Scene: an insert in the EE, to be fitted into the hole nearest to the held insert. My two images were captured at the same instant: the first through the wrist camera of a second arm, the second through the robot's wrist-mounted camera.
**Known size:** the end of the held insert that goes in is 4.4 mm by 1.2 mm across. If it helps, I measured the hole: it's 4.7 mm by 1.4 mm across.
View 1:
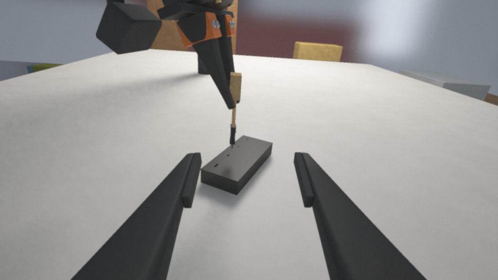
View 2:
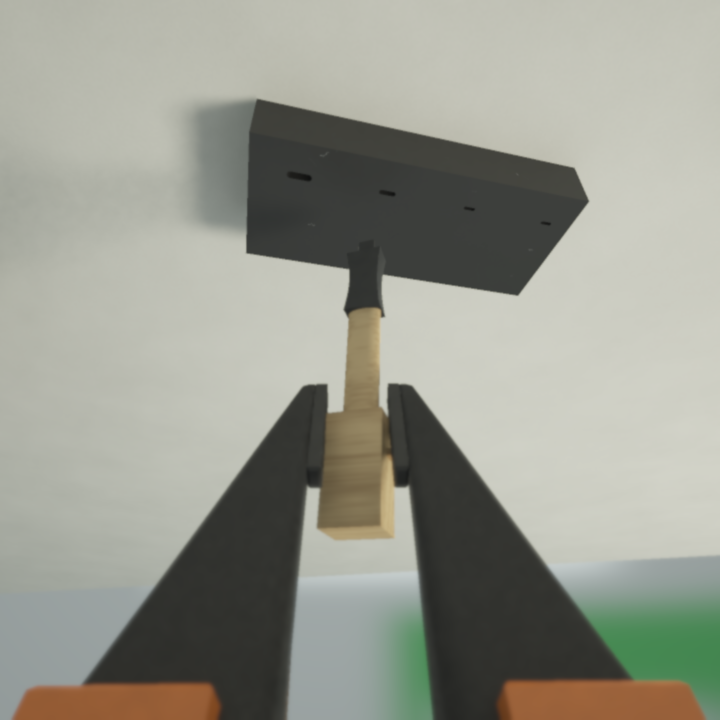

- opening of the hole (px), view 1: (228, 155)
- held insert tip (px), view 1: (232, 147)
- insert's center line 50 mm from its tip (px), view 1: (234, 99)
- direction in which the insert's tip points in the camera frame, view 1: [-0.08, 0.88, 0.47]
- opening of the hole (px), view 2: (387, 193)
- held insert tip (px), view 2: (367, 242)
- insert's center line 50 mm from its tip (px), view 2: (360, 415)
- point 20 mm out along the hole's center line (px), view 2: (390, 244)
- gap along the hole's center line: 13 mm
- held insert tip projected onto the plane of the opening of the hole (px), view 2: (366, 209)
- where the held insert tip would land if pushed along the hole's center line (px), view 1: (231, 158)

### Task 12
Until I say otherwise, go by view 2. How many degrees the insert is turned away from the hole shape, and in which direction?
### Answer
30° counterclockwise

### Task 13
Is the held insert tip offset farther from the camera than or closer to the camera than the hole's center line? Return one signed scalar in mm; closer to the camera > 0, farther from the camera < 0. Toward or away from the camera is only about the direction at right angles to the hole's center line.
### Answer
-5

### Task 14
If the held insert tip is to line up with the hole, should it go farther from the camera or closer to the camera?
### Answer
closer

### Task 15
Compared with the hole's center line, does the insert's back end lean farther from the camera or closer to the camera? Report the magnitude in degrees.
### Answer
farther, 1°

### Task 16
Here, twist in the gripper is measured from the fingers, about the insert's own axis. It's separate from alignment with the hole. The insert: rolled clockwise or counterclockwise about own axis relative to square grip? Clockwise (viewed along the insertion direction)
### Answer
counterclockwise

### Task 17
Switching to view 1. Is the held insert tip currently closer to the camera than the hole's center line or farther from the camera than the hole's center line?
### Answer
closer

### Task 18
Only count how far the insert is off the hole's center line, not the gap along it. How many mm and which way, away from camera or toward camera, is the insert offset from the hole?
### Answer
7 mm toward the camera.
